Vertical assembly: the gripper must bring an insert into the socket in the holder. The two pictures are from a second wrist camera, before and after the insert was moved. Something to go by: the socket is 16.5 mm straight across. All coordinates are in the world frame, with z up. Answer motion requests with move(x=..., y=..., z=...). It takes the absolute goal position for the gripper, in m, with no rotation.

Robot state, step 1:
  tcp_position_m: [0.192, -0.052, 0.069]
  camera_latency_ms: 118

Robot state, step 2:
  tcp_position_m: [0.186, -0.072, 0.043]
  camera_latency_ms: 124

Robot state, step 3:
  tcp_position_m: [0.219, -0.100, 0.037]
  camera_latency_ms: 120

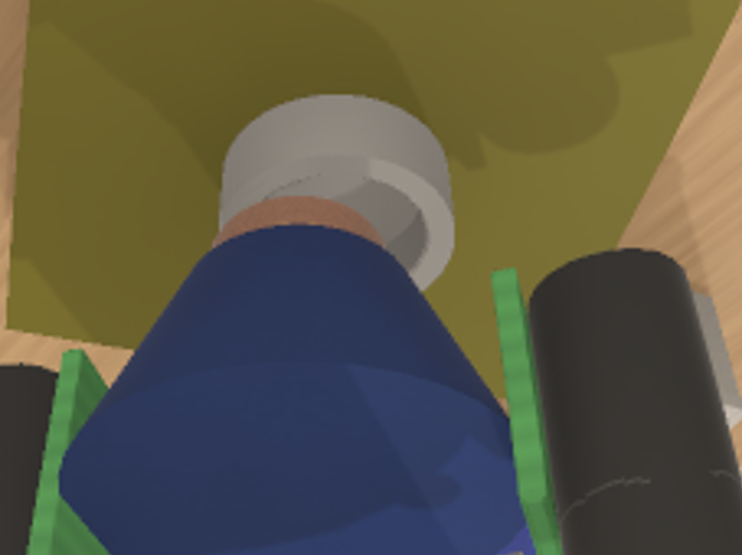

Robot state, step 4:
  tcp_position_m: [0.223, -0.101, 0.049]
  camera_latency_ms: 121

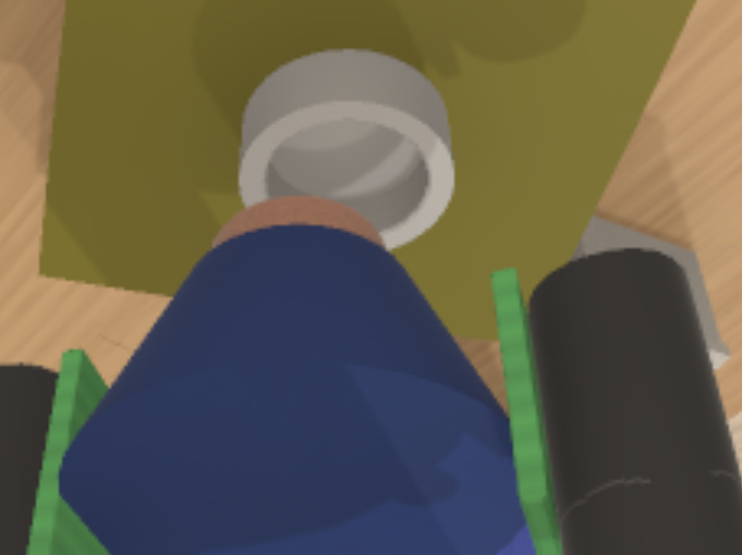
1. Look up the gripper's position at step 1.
[0.192, -0.052, 0.069]
